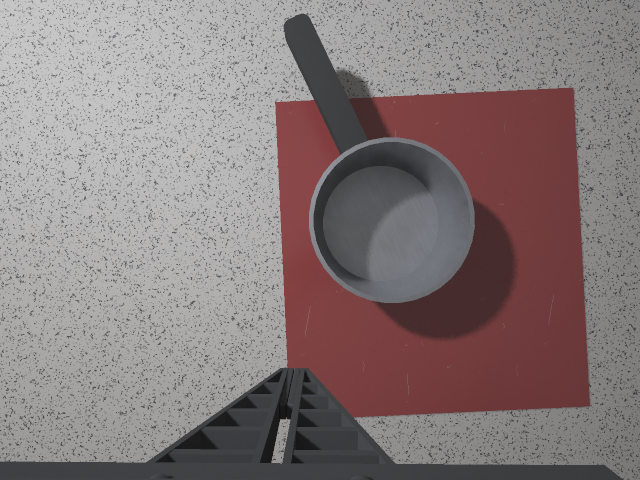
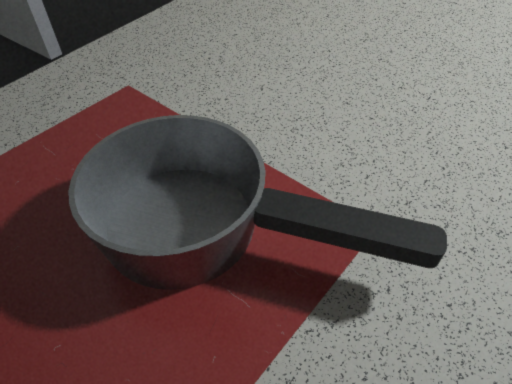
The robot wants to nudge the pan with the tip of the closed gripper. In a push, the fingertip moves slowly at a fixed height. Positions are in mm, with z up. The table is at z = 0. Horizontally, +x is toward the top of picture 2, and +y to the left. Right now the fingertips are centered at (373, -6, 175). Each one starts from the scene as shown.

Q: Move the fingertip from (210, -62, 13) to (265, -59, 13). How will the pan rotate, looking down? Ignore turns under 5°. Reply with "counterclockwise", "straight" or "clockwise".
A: counterclockwise

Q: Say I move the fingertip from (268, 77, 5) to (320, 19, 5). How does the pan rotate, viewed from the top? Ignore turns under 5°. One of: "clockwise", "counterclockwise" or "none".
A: clockwise
